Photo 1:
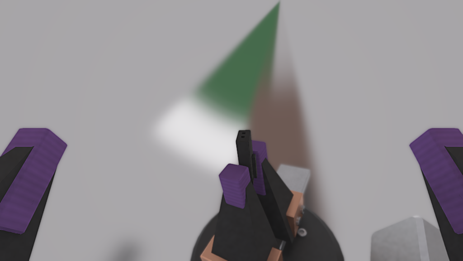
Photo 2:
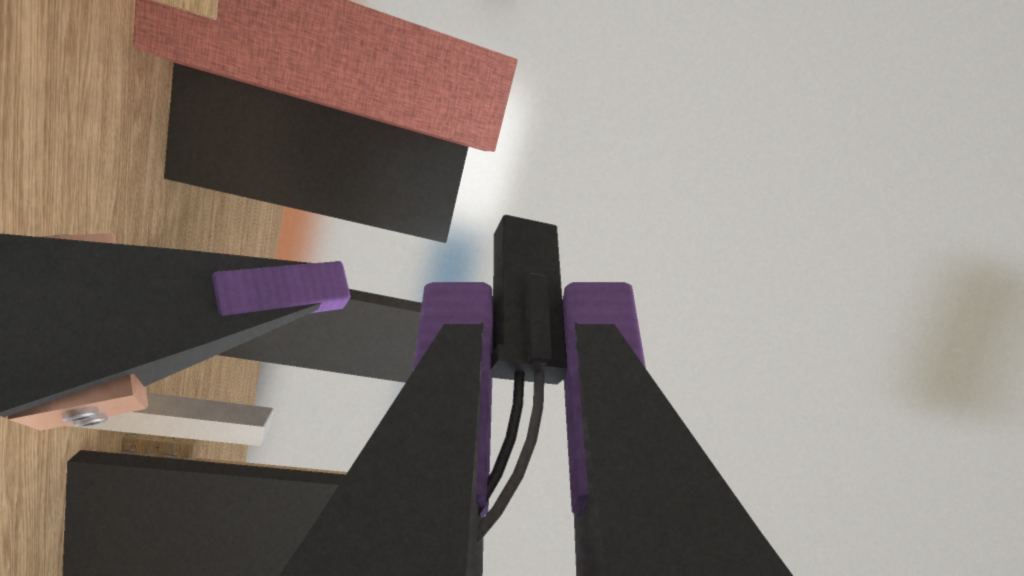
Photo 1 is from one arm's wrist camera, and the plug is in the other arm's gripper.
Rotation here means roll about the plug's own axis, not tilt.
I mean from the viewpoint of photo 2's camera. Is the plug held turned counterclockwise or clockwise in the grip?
clockwise
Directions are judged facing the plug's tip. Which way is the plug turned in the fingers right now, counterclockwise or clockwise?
counterclockwise
